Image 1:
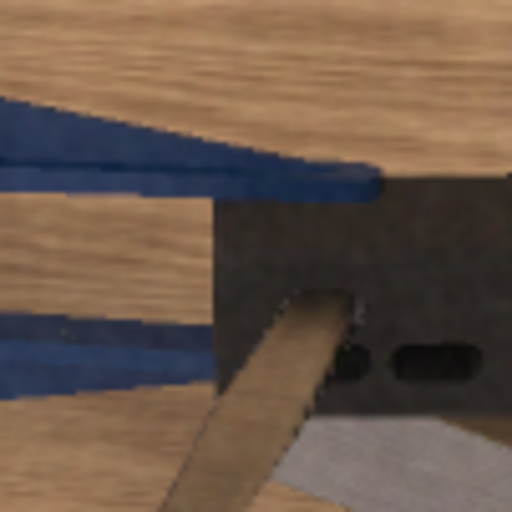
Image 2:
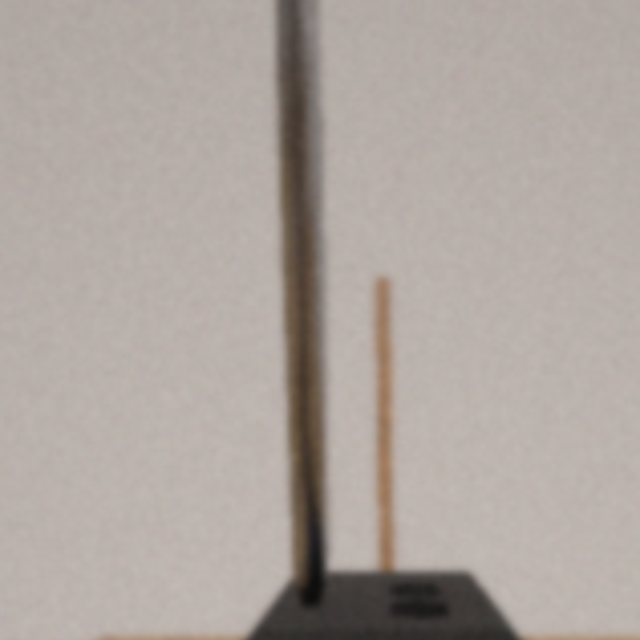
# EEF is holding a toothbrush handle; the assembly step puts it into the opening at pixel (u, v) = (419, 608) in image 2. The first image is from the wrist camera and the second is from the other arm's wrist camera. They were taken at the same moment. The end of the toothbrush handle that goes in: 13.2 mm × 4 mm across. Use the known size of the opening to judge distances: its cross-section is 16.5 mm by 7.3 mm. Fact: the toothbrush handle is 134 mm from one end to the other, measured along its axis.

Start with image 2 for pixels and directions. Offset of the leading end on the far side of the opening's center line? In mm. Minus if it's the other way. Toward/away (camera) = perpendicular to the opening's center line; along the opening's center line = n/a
0.8
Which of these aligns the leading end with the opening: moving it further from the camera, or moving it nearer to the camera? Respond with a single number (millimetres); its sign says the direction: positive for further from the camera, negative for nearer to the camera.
-0.8
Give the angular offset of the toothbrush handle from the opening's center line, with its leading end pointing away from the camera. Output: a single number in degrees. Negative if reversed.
17
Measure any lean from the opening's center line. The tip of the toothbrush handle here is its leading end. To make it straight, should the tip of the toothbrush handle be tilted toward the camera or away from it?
The tip should be tilted 17° toward the camera.
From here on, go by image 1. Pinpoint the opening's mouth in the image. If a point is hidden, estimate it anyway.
(325, 363)
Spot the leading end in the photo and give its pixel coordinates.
(332, 296)
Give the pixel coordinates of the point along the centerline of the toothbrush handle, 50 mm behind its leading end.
(259, 414)
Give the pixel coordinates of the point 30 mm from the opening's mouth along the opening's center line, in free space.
(342, 436)
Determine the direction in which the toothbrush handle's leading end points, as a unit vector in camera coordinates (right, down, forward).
[0.37, -0.41, 0.83]
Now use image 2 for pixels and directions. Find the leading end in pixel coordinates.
(312, 594)
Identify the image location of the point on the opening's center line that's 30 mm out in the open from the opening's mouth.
(421, 352)
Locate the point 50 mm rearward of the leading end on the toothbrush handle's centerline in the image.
(301, 137)
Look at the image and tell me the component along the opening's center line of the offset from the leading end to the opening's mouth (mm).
1.7 mm
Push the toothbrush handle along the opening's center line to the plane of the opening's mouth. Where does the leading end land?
(312, 608)
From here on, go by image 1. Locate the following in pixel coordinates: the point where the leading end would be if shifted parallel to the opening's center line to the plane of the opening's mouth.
(331, 292)
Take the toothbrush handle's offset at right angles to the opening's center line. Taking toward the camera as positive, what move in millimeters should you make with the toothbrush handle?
-12.4 mm
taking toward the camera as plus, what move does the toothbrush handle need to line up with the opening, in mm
-12.4 mm
